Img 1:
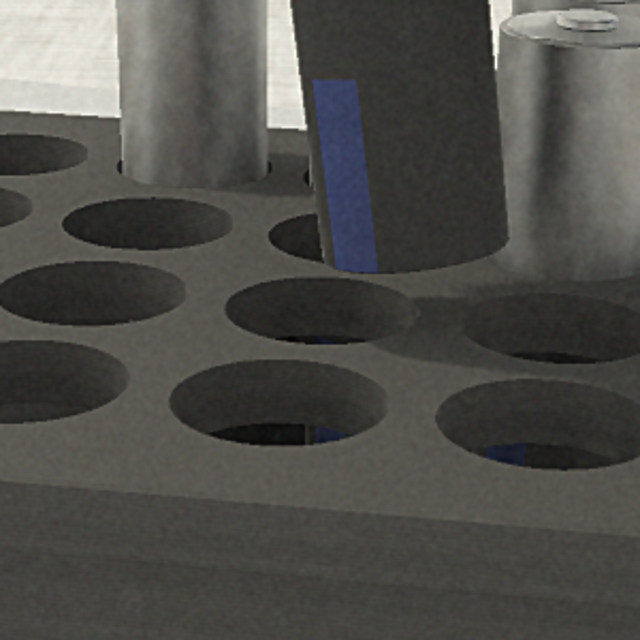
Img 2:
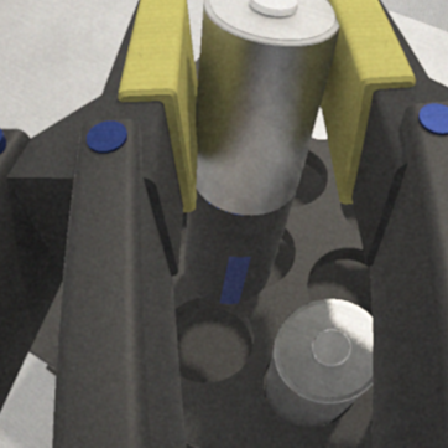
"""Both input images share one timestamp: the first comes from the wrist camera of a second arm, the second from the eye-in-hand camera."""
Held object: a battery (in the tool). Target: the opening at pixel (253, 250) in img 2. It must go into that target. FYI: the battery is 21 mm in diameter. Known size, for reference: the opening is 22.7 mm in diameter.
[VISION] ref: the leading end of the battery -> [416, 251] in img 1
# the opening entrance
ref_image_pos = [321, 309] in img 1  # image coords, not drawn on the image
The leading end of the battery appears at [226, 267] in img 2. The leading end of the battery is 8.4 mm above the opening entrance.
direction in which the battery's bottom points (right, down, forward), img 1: [0.12, 0.90, 0.42]
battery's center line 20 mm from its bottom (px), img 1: [396, 66]

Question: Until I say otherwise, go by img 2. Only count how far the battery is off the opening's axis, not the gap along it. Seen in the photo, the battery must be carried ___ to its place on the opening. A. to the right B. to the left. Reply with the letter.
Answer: A

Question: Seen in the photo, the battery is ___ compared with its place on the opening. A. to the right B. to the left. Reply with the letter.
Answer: B
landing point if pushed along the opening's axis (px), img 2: [227, 281]
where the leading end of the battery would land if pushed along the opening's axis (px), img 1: [413, 323]
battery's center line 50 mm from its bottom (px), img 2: [256, 109]
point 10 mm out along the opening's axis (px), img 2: [254, 232]

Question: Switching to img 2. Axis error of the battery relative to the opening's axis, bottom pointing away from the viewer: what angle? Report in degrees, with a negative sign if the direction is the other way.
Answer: -6.5

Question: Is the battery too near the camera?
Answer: Yes

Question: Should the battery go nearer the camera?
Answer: No
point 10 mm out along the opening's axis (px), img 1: [323, 224]

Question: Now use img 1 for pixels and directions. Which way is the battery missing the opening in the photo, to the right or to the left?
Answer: It's missing it to the right.

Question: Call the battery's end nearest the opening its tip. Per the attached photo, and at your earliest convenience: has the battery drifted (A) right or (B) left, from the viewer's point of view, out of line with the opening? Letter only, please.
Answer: A
